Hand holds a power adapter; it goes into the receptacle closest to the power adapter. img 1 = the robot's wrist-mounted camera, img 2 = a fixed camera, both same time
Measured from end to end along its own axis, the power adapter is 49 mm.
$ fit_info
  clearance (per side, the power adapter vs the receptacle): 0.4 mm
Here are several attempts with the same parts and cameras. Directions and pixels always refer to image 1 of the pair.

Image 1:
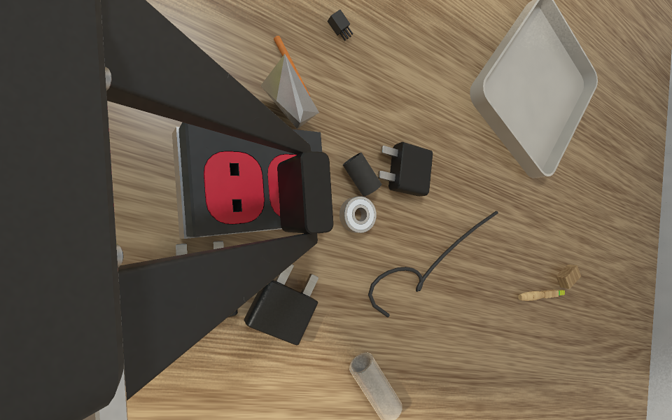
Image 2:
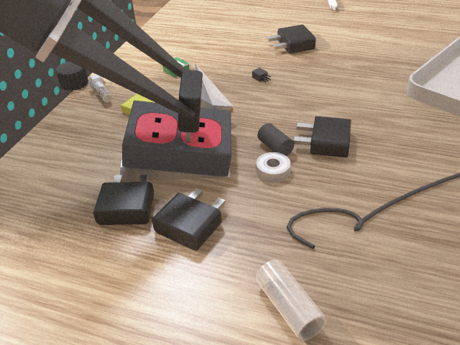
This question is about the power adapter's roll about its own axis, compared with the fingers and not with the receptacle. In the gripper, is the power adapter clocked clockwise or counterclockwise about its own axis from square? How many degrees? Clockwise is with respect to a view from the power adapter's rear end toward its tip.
0.0°

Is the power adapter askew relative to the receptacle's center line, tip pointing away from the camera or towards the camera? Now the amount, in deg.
Away, 2.5°

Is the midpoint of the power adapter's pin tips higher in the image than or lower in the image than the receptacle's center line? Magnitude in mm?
Lower, 5.8 mm

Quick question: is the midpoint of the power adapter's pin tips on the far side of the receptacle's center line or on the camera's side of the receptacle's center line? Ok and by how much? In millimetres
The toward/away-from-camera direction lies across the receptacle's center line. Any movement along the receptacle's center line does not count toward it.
Camera's side, 12.2 mm

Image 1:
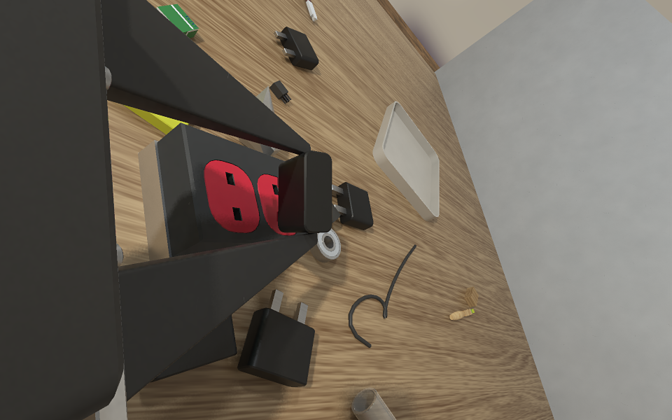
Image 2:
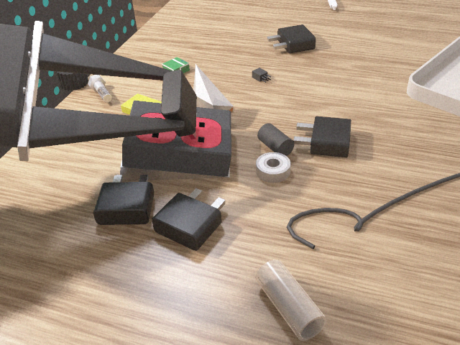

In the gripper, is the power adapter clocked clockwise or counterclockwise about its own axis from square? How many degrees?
Clockwise, 5.1°

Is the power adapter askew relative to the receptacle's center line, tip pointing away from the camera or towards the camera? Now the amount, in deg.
Away, 31.7°

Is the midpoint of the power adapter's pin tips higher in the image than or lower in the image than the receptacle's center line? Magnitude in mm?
Higher, 2.7 mm

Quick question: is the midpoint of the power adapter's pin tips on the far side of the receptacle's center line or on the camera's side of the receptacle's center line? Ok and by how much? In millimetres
Camera's side, 6.3 mm

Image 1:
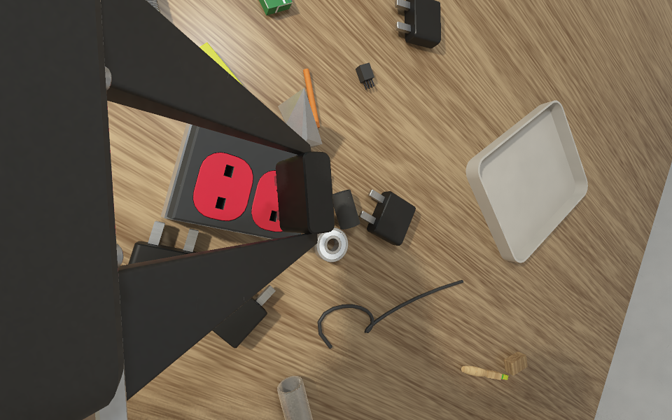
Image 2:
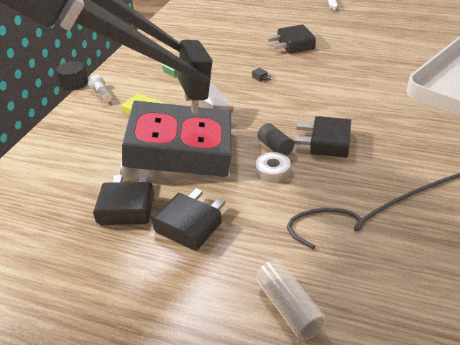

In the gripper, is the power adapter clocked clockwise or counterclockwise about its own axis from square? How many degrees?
Counterclockwise, 0.8°

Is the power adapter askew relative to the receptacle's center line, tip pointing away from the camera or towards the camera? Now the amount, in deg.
Towards, 0.9°

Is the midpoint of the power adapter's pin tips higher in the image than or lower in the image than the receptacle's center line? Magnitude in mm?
Higher, 2.4 mm

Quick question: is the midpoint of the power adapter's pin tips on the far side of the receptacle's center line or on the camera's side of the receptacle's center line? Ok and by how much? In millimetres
Camera's side, 11.2 mm
